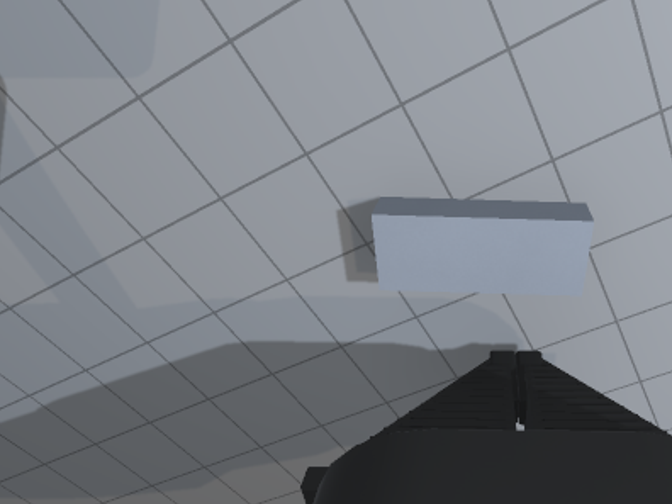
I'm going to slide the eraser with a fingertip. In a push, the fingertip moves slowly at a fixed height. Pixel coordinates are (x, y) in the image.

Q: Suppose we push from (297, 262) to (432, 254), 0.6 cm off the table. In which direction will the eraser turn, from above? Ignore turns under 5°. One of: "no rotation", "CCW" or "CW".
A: no rotation
